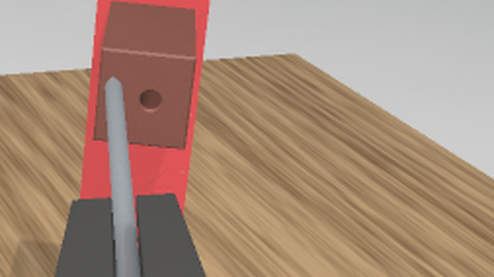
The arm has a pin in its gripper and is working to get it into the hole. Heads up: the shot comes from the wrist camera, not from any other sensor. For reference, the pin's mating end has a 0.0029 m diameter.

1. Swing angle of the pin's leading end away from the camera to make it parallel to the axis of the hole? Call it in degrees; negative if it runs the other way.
0.1
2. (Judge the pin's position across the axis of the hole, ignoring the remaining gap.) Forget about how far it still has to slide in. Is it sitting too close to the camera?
Yes
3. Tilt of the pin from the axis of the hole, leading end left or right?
left
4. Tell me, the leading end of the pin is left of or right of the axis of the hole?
left
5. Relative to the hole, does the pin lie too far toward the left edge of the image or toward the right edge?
It lies too far toward the left edge.
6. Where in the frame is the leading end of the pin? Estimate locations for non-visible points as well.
(112, 77)
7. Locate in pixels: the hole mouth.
(150, 100)
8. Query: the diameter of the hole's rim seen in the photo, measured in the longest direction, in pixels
20
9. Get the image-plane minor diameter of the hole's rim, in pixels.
19
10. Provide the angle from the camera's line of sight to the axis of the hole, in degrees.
21.9
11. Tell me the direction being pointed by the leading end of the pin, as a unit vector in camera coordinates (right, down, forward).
[-0.03, -0.36, 0.93]
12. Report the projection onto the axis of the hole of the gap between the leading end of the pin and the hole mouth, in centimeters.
0.39
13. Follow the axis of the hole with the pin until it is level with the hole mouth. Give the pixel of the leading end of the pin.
(113, 70)
